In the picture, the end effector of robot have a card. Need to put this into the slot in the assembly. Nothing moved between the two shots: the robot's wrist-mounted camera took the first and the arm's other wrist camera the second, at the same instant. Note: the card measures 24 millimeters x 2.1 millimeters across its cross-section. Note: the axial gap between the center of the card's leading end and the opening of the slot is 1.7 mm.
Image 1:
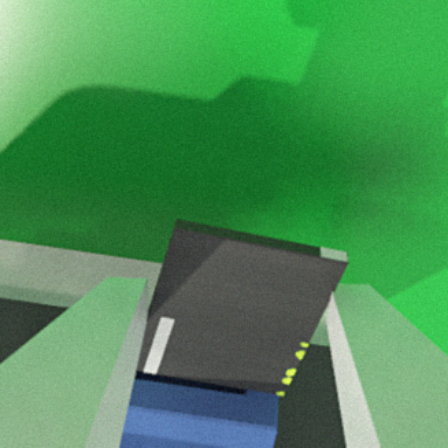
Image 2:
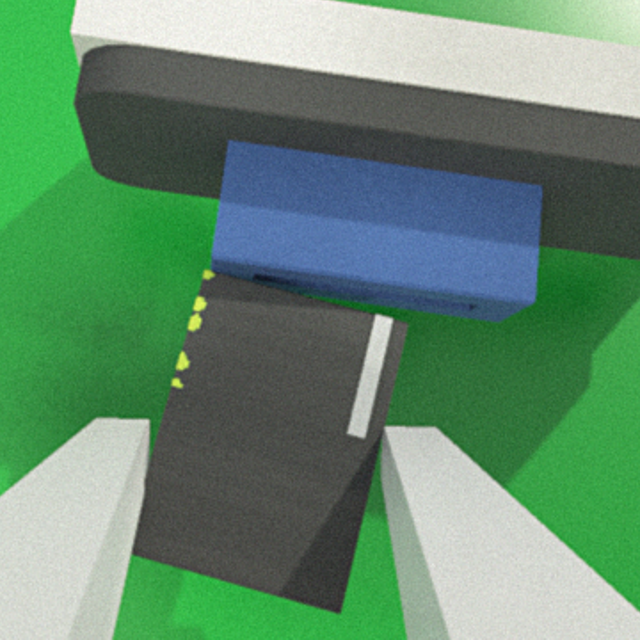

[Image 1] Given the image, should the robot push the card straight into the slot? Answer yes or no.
No. Swing the card's back end 8 deg left, pivoting on its leading end. Roll it 4 deg clockwise, as seen from its back end. Shift the card 7 mm left and 1 mm away from the camera. Then slide it straight in.
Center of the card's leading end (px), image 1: [208, 377]
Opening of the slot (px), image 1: [165, 371]
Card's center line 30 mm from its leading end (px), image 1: [259, 250]
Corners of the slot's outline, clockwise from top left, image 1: [86, 348], [248, 372], [246, 395], [80, 371]
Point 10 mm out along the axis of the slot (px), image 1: [170, 331]
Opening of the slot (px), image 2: [364, 292]
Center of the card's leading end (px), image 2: [306, 297]
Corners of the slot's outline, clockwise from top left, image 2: [254, 273], [478, 305], [470, 311], [252, 280]
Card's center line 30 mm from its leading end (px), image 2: [236, 564]
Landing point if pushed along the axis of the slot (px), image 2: [307, 282]
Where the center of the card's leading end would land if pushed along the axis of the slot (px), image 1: [207, 384]
